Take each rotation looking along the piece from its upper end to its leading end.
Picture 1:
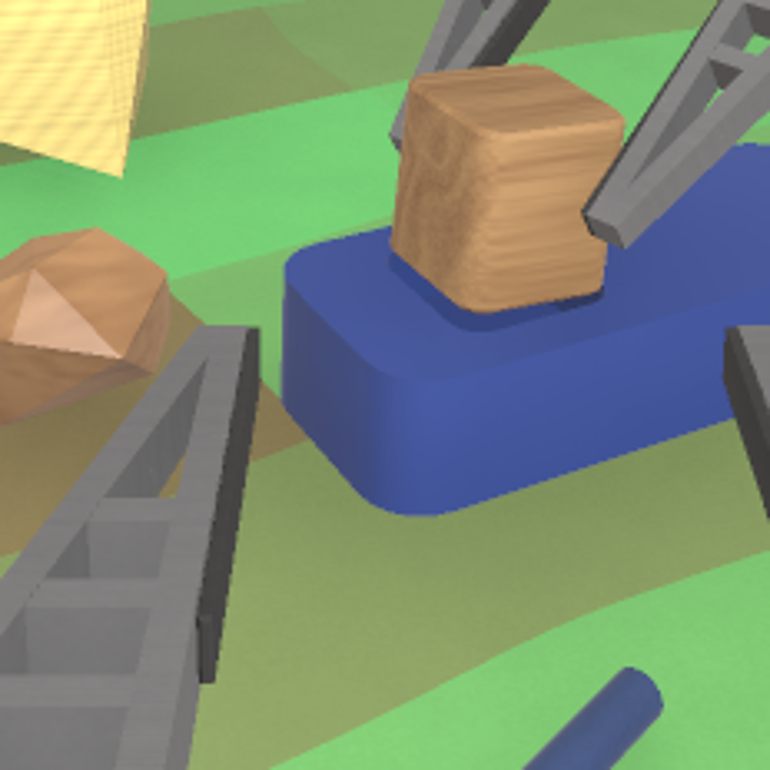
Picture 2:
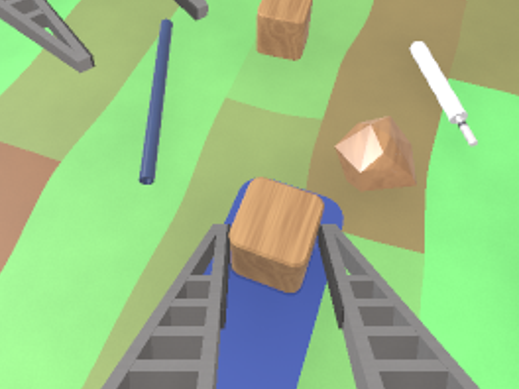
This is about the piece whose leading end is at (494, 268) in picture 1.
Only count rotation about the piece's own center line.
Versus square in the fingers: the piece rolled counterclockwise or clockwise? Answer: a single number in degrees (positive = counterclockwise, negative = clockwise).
-20.5
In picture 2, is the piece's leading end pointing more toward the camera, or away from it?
Away
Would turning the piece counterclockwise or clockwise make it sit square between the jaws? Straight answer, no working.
Counterclockwise
